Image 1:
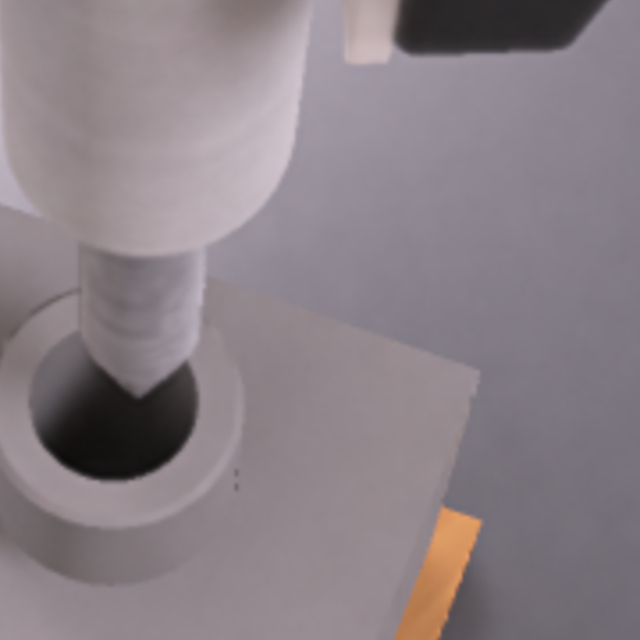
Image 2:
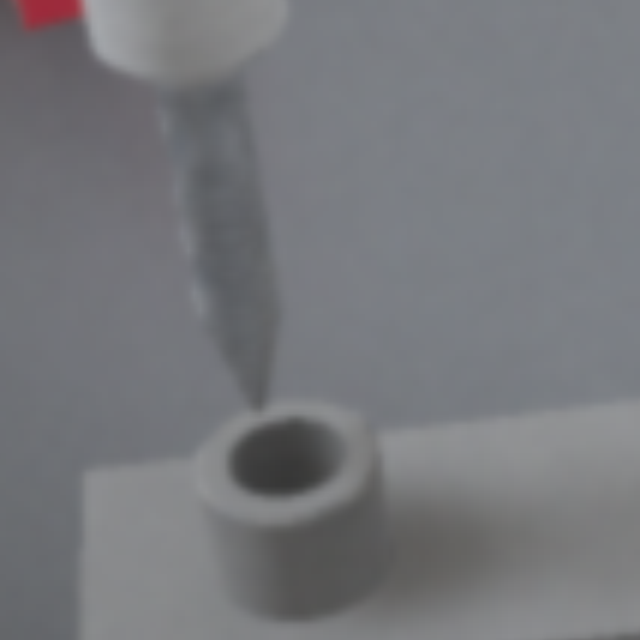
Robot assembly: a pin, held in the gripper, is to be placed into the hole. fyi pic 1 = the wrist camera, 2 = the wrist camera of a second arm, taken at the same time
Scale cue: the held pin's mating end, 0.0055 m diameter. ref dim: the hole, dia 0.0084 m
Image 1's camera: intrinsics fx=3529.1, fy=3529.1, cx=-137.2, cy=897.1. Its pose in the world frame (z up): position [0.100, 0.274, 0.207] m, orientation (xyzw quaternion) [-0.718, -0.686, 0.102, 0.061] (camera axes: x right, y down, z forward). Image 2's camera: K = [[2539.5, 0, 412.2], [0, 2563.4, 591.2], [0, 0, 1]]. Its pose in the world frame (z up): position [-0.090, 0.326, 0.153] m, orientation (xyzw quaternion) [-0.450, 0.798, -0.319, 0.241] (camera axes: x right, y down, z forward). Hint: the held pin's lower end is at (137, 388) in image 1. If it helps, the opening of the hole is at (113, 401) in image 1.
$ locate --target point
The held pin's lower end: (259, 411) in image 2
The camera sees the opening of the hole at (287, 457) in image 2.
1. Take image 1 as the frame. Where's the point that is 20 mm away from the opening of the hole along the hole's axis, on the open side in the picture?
(116, 236)
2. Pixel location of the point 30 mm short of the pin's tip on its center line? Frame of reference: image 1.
(148, 115)
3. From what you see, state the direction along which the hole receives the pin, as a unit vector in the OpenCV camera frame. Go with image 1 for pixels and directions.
[0.06, 0.23, 0.97]
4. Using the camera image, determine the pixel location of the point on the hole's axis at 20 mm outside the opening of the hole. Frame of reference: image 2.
(245, 214)
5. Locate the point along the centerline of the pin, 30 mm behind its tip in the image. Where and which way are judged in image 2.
(188, 18)
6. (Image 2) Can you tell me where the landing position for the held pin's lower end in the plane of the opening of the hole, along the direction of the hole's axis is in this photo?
(267, 455)
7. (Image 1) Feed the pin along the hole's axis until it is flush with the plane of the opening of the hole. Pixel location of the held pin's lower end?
(136, 418)
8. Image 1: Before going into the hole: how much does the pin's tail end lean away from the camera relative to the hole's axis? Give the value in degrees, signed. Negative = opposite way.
-0.2
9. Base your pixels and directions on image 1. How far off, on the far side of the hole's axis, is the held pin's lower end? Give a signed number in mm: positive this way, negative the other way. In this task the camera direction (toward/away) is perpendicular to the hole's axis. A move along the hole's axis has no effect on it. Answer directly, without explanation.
-0.8
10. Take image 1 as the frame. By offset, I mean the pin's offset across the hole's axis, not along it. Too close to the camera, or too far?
Too close.
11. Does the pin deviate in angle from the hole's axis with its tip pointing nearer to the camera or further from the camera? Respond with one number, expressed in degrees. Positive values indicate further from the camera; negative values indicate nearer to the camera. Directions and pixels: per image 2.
-0.1
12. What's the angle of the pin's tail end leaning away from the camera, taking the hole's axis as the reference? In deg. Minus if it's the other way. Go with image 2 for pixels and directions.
0.1
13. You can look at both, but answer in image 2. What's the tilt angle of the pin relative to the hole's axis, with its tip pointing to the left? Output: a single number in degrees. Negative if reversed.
-0.1
